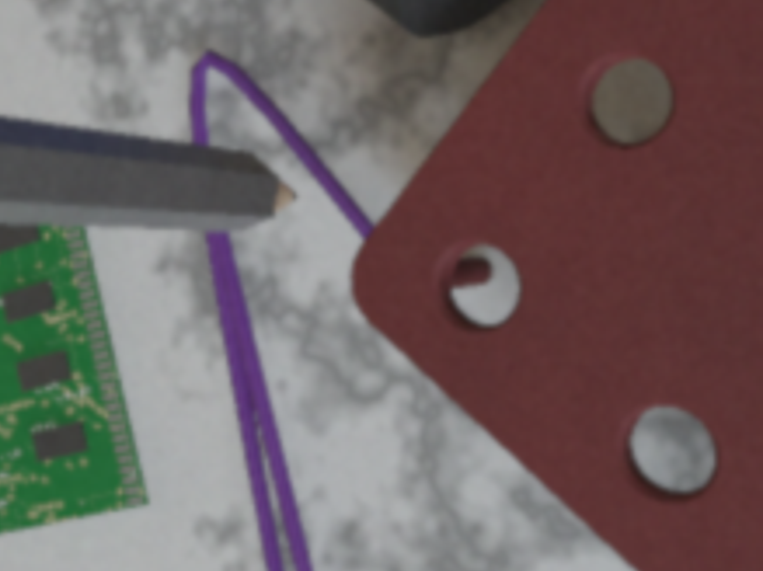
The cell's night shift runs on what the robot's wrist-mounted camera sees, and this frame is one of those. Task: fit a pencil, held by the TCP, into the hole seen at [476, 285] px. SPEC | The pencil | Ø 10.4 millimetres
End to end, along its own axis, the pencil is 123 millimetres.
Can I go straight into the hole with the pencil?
Not yet. Swing the pencil's back end 4 degrees further from the camera, pivoting on its leading end. Move the pencil 13.8 mm toward the bottom of the picture and 18.1 mm nearer to the camera. Then guide it straight in.
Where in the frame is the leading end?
[294, 196]
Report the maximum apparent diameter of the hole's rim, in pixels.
83
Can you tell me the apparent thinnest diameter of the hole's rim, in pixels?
78
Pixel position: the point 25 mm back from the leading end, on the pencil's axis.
[212, 189]
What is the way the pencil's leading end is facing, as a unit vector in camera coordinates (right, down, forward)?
[0.51, 0.07, 0.86]
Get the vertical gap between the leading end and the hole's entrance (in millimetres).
17.2
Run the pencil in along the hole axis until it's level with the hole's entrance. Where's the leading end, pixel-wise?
[348, 196]
